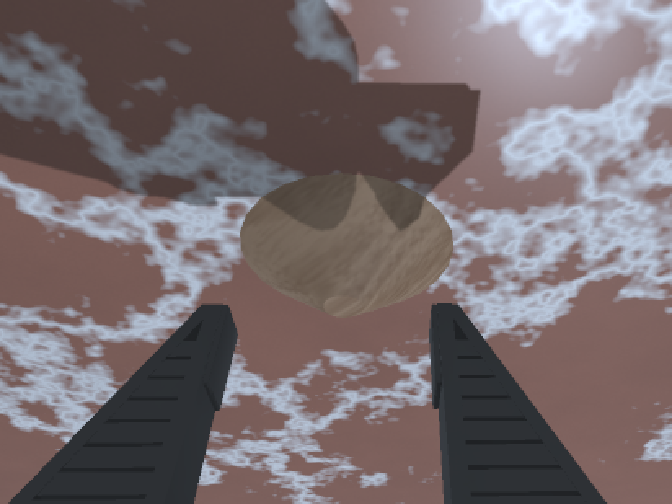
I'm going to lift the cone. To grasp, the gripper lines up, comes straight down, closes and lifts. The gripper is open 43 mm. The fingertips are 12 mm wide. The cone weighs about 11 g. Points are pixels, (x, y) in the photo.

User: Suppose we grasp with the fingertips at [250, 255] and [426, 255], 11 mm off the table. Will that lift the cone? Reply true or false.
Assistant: false
